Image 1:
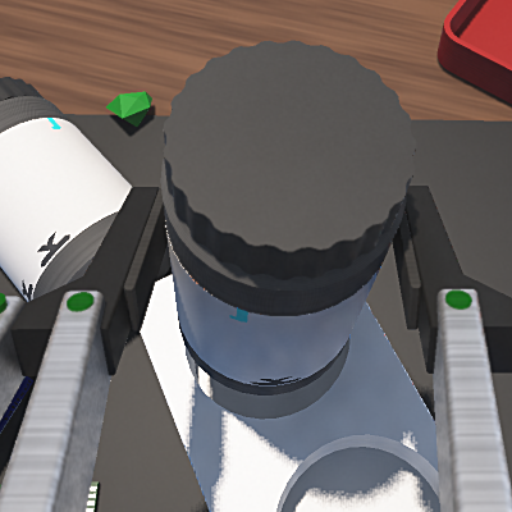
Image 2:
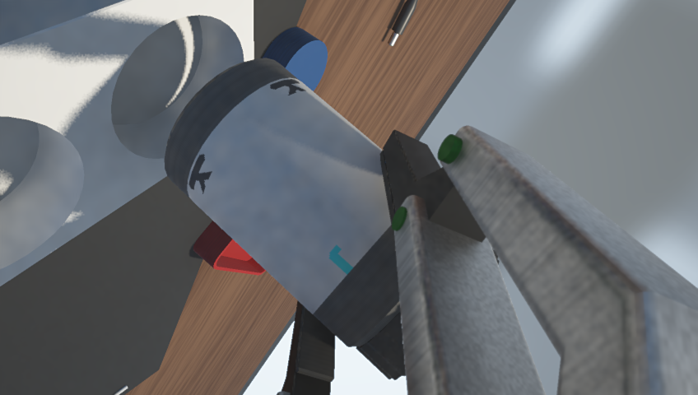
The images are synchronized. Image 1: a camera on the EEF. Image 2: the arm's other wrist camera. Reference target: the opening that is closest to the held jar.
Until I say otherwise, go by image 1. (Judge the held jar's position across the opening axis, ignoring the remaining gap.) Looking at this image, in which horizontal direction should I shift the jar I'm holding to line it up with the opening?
To the left.
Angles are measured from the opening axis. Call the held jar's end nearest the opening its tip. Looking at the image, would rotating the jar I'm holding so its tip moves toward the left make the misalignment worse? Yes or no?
Yes
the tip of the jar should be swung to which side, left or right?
right
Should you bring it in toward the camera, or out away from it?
In toward the camera
